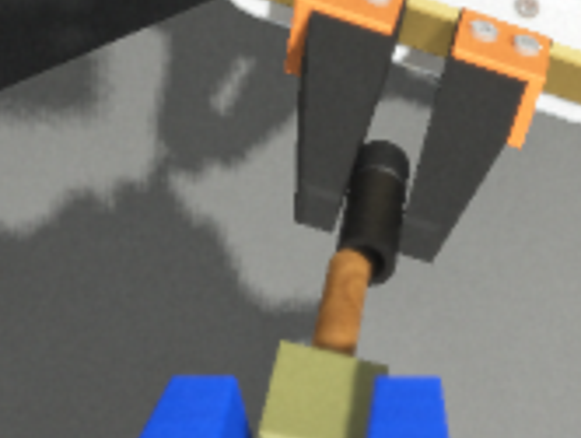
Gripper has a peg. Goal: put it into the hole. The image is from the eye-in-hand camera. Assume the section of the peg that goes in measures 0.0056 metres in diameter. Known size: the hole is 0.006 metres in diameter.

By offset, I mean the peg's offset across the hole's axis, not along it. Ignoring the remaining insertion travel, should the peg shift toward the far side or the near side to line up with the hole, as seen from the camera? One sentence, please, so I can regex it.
It should shift toward the far side.
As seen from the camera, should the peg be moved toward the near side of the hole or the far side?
far
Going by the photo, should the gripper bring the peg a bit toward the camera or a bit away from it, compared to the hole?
A bit away from the camera, 7.4 mm.
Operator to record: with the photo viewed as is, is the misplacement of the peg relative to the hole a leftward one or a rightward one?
Leftward
